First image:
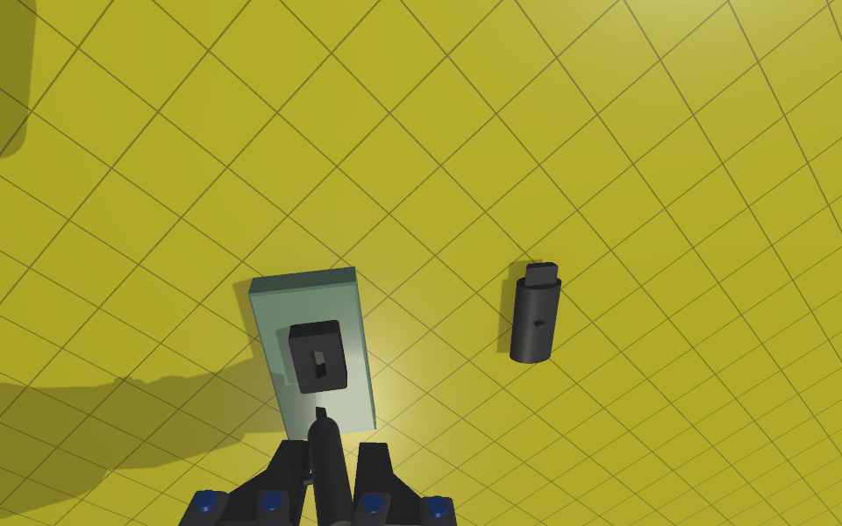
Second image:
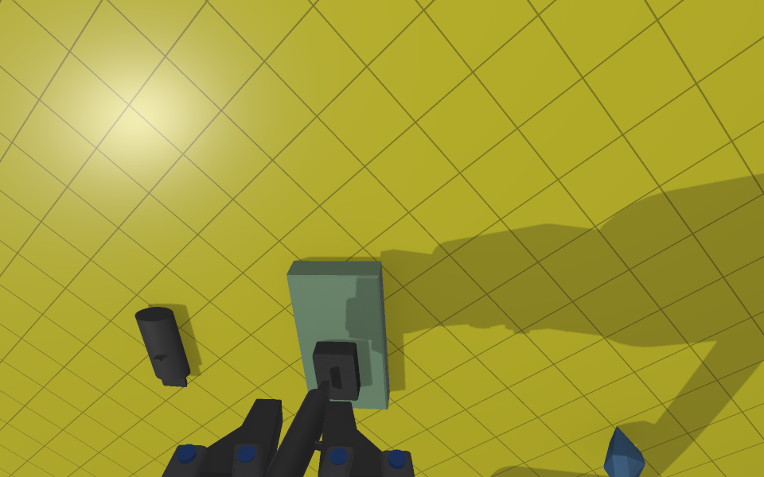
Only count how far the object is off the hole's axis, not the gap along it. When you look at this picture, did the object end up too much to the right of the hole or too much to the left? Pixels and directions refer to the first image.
right
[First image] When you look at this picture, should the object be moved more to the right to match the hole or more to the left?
left
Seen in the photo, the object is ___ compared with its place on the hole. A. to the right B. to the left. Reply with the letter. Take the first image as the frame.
A
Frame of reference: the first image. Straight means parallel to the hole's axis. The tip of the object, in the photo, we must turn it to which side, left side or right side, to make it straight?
right
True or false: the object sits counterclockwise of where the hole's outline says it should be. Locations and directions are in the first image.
False.
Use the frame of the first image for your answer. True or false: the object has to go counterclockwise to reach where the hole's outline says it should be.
True.
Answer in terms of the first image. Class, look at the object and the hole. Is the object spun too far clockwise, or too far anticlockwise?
clockwise
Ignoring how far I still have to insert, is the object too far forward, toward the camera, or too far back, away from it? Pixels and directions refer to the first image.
It's too far back.
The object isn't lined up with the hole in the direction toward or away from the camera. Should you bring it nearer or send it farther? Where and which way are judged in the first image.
Nearer
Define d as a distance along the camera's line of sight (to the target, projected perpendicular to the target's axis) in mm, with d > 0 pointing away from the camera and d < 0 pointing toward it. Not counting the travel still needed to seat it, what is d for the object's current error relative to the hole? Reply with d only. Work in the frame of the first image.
8.3
